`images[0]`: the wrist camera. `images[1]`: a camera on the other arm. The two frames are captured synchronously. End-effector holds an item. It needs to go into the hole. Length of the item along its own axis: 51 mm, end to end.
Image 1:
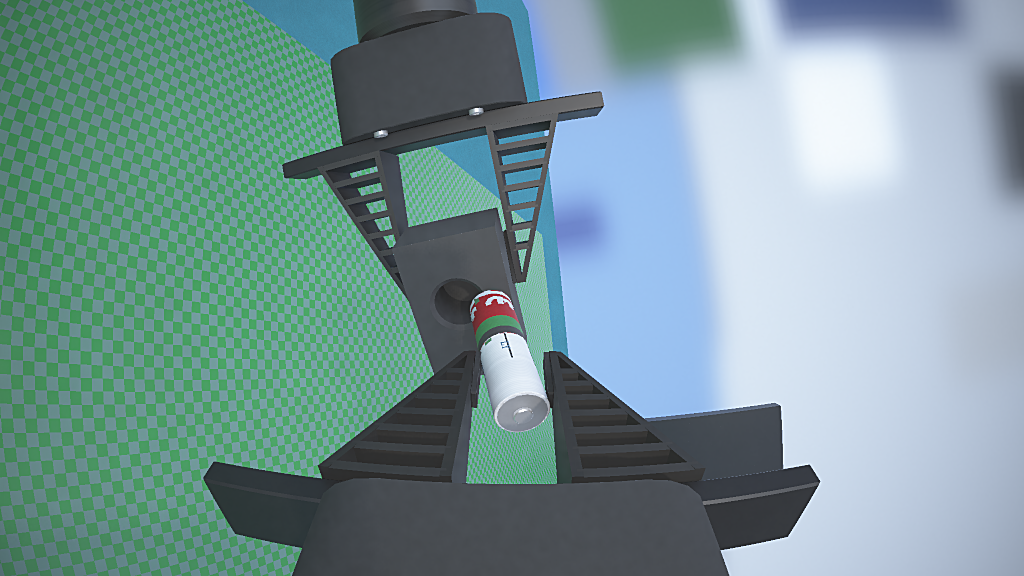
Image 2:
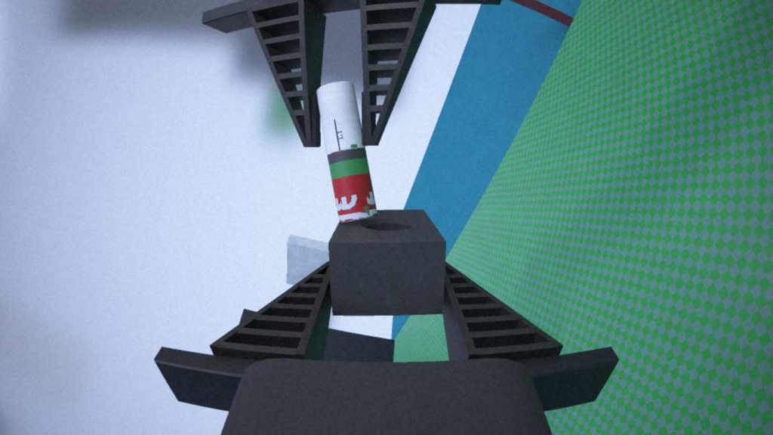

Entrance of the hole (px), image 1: (458, 305)
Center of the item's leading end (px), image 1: (490, 308)
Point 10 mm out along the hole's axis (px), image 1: (455, 319)
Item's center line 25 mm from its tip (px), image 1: (504, 353)
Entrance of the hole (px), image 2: (388, 224)
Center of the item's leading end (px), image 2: (358, 218)
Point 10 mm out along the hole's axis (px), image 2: (388, 196)
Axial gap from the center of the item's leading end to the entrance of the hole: 2 mm
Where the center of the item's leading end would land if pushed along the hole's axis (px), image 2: (358, 222)
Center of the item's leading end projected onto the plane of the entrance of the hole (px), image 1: (491, 306)
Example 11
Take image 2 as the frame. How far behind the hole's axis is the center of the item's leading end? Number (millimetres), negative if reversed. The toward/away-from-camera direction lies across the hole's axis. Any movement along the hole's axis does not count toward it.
3
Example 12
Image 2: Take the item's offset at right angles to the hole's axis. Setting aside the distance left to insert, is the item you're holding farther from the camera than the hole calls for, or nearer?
Farther
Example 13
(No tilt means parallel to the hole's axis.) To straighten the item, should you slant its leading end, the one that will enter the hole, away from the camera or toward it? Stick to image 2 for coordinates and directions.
away
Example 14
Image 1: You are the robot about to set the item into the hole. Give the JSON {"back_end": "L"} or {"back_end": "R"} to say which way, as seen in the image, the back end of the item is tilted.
{"back_end": "R"}
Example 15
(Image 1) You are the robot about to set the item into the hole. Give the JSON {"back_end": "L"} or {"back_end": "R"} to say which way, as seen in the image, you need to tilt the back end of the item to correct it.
{"back_end": "L"}
